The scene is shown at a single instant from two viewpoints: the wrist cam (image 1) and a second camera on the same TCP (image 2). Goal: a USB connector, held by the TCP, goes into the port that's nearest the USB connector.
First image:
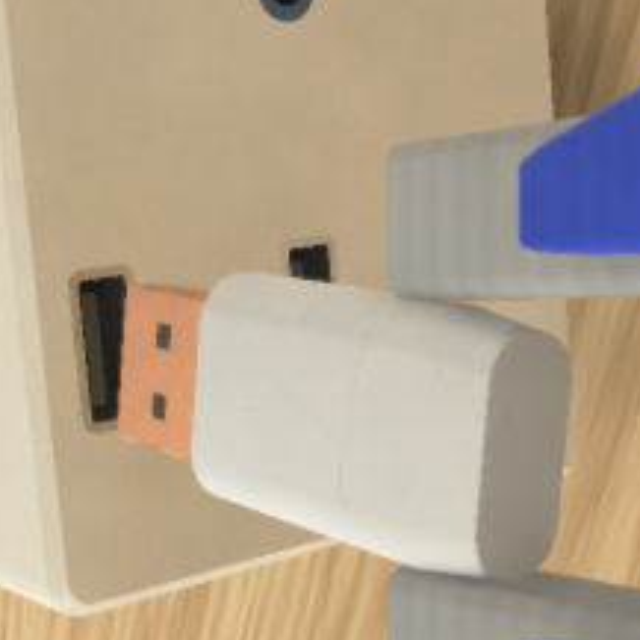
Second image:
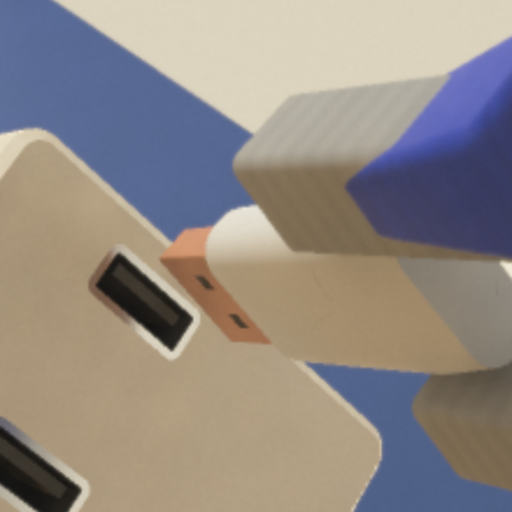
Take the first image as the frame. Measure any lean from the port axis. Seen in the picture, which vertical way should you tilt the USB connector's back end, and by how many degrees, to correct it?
Up, 4.1°
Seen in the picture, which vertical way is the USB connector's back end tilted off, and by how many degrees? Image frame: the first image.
Down, 4.1°
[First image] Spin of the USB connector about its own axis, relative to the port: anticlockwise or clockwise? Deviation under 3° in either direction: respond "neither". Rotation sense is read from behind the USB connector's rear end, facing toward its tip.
Clockwise
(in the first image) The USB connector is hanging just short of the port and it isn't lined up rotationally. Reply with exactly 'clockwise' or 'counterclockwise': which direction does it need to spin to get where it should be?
counterclockwise
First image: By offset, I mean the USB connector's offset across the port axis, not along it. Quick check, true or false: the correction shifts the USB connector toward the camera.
False
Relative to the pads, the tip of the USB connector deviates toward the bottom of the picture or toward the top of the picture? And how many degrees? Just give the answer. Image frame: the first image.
6.8° up
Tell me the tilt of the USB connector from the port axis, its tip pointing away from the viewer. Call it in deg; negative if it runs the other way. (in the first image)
-1.7
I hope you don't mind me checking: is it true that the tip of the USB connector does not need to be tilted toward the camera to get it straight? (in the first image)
Yes
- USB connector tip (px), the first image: [144, 360]
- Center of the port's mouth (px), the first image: [108, 348]
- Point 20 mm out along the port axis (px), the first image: [248, 364]
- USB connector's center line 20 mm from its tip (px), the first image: [307, 401]
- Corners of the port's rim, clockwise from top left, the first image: [77, 281], [124, 273], [139, 414], [92, 424]
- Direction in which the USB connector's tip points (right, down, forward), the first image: [-0.55, -0.12, 0.83]
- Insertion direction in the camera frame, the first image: [-0.53, -0.04, 0.84]
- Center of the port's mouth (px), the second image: [145, 302]
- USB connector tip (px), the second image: [208, 286]
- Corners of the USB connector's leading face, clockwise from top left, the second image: [185, 228], [257, 311], [230, 343], [157, 259]
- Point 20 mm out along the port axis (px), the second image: [249, 311]
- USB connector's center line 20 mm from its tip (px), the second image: [317, 284]
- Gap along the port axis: 10.0 mm
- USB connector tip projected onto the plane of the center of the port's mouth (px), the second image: [159, 283]
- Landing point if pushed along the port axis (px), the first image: [80, 352]
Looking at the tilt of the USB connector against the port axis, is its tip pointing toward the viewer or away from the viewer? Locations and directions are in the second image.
Away
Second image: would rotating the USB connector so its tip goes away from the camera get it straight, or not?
no
